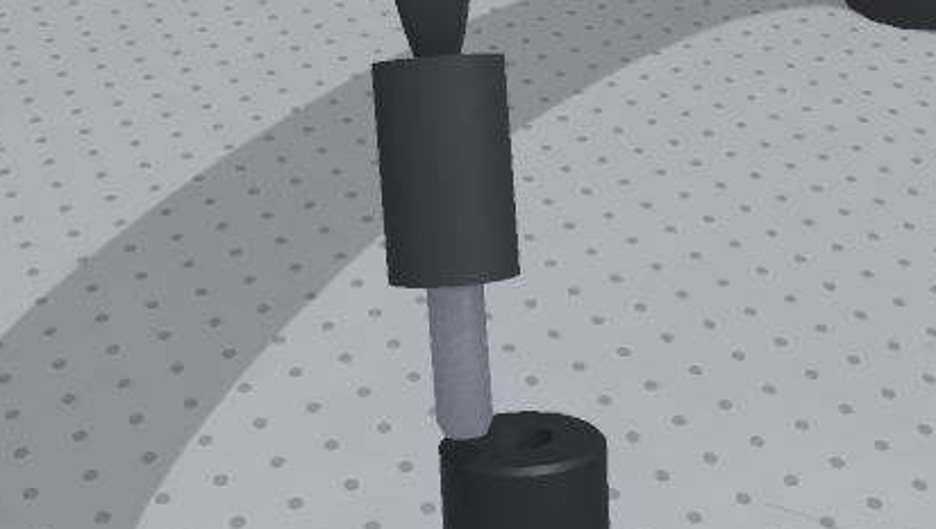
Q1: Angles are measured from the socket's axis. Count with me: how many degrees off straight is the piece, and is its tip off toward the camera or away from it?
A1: 6 degrees, toward the camera.

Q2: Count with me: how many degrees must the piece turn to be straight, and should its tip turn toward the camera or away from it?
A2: 6 degrees, away from the camera.

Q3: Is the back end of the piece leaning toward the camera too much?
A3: No

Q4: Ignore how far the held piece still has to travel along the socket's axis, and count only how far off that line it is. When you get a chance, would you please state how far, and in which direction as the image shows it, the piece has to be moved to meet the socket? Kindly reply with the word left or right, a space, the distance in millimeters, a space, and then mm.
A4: right 3.6 mm

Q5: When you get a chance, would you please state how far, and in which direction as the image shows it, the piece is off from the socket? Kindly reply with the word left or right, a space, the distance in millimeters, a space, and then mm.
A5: left 3.6 mm

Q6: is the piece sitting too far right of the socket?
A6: no

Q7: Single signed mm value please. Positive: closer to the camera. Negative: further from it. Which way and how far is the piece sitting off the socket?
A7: 3.6
